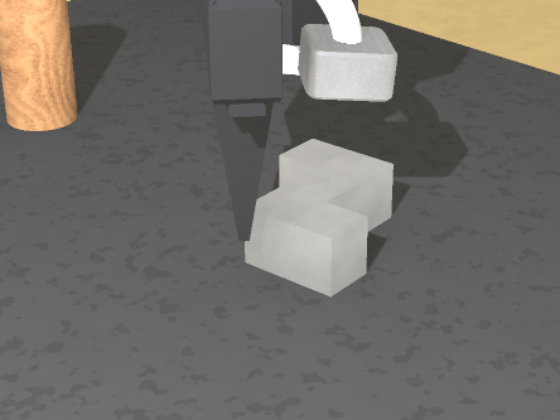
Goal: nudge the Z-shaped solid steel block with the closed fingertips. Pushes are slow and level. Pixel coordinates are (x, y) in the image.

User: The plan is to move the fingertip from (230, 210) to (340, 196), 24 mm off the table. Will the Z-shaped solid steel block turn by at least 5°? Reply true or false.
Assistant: true
